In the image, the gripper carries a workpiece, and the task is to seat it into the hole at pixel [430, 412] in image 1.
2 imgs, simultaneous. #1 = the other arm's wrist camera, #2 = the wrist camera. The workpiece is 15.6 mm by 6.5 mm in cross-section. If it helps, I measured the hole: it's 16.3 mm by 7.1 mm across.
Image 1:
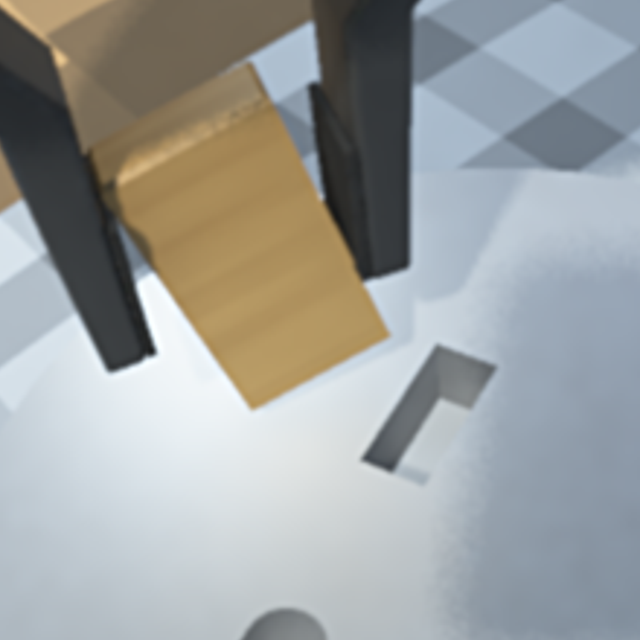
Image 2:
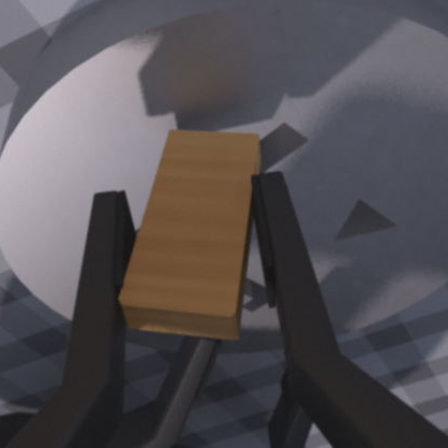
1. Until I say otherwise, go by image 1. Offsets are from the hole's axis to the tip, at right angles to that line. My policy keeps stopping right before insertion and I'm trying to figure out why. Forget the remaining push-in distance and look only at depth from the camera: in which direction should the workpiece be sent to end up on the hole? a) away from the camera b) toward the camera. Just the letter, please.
b
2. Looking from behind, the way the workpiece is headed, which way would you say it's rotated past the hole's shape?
Clockwise.
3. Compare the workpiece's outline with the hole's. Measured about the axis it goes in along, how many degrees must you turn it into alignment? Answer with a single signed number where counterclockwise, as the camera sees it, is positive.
+40 degrees
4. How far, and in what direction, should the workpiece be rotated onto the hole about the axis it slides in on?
40 degrees counterclockwise
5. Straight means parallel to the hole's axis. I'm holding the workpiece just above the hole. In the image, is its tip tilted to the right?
Yes
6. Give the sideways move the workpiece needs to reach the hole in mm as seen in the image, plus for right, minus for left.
+11 mm
